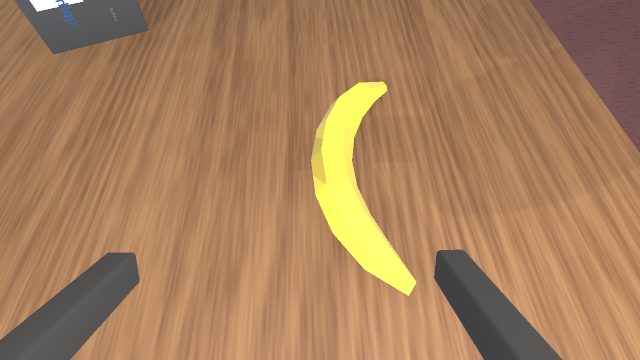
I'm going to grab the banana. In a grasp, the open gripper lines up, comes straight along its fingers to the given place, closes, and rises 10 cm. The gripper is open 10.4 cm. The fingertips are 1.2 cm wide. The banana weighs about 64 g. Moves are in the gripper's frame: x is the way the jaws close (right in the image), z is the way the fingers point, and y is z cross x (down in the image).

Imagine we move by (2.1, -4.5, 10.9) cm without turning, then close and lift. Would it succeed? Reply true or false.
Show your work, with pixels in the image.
Open fingertips: (249, 111) and (416, 111)
Their height above the table: 4.0 cm
Way in: clear.
Between the pads: nothing. They close 1.5 cm to the side of it.
Answer: false

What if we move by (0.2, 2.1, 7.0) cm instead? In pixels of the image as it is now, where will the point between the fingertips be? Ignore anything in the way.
(301, 236)

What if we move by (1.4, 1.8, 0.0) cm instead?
(328, 308)

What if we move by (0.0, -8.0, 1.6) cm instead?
(284, 27)

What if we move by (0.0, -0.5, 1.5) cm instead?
(290, 235)

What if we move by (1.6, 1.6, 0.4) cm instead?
(332, 296)

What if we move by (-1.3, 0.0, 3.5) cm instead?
(265, 226)

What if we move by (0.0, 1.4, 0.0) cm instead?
(288, 301)

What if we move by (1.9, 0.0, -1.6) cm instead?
(346, 292)
